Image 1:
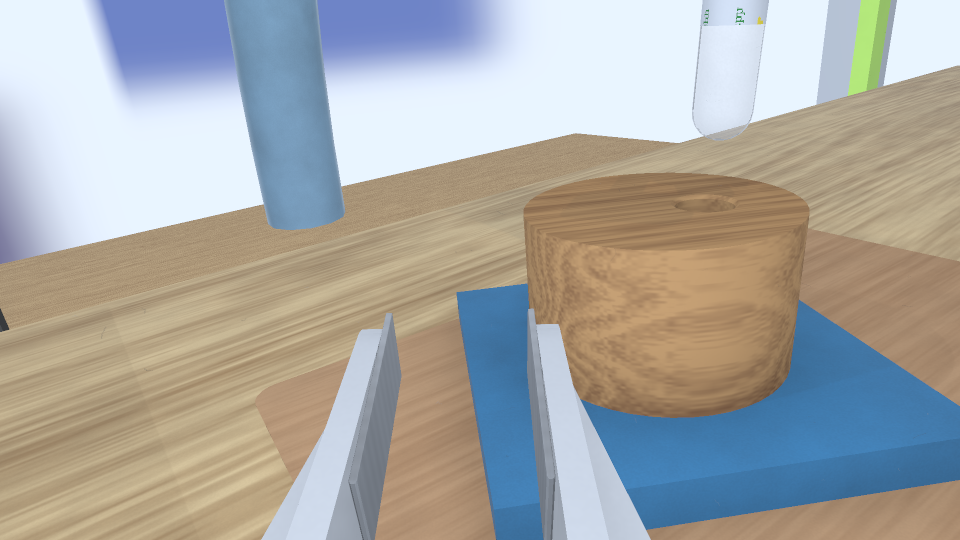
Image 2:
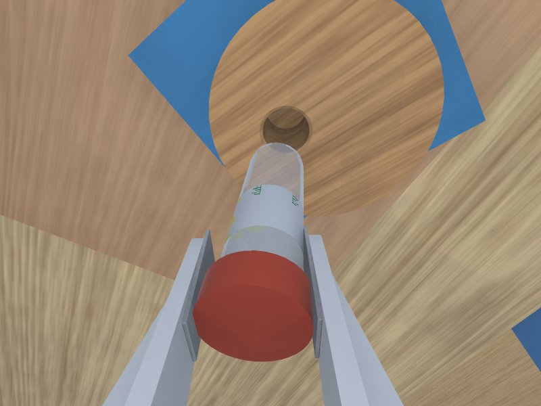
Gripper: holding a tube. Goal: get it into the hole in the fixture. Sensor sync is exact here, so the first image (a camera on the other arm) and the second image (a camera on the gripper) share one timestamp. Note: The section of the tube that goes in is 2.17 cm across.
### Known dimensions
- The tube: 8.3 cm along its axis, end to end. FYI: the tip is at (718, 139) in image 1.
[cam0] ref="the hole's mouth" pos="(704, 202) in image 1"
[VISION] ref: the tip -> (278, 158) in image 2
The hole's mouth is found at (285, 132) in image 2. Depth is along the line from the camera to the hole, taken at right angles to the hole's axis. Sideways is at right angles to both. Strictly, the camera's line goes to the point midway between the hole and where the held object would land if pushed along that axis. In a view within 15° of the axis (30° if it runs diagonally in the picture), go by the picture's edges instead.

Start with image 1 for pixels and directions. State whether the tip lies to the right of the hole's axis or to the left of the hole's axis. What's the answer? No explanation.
right
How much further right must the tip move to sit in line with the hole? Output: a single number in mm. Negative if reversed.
-4
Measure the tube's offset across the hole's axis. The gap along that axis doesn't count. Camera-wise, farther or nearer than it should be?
Farther
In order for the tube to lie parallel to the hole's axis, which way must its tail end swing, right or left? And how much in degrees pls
left, 3.0 degrees
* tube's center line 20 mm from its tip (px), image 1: (725, 85)
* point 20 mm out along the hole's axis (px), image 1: (707, 153)
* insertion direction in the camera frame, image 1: [0.08, 0.93, 0.37]
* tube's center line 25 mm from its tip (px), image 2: (273, 188)
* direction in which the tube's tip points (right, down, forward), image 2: [0.09, -0.55, 0.83]
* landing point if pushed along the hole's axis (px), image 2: (278, 136)
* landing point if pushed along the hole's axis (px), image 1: (714, 201)
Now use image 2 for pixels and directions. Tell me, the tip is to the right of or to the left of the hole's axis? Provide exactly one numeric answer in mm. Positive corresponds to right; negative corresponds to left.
-3
